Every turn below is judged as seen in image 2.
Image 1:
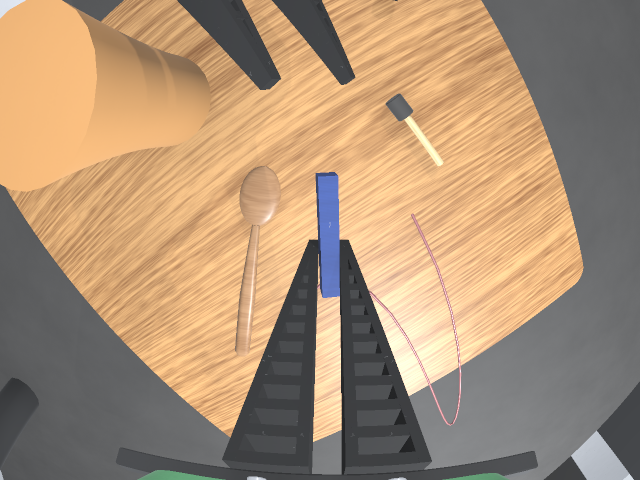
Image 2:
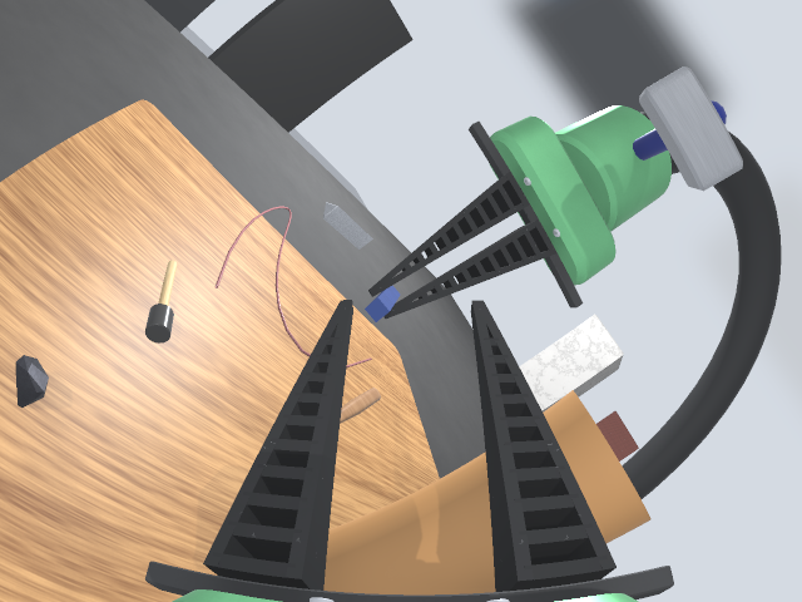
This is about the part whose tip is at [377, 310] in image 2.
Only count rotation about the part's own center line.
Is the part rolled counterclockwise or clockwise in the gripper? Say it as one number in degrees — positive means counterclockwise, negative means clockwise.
9
